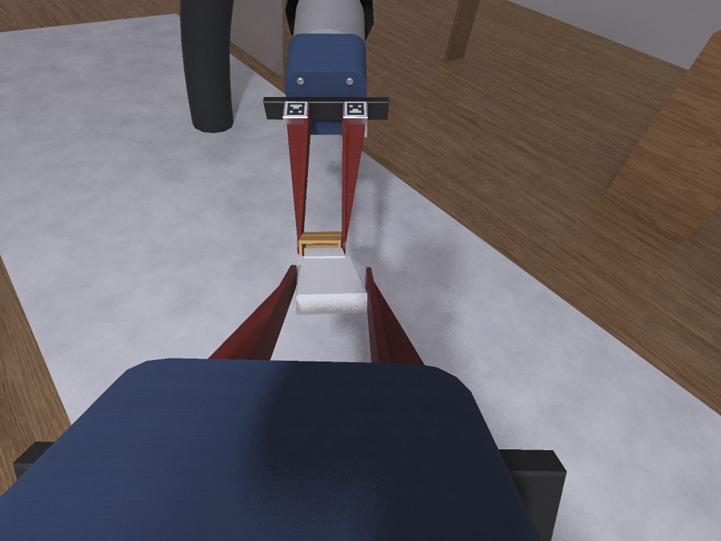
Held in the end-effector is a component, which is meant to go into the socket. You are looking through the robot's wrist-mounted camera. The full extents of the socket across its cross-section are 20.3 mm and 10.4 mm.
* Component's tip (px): (323, 256)
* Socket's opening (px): (320, 252)
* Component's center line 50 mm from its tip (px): (331, 295)
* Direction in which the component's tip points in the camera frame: [-0.15, -0.36, 0.92]
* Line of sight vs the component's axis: 20°
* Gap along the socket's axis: 12.3 mm
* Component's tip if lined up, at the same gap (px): (318, 258)
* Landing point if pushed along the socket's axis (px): (324, 250)
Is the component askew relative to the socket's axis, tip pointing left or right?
Left
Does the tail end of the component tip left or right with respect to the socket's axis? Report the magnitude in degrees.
Right, 8°
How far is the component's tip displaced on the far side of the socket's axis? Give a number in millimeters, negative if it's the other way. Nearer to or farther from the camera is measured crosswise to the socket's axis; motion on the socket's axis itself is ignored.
-1.7
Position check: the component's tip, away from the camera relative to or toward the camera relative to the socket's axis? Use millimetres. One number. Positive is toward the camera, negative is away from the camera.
+1.7
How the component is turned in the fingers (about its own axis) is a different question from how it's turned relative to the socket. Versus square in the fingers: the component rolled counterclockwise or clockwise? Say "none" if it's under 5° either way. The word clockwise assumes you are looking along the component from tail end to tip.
none
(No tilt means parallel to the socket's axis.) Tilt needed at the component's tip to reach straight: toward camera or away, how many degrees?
Away, 2°
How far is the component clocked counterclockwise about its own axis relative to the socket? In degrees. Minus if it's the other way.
-2
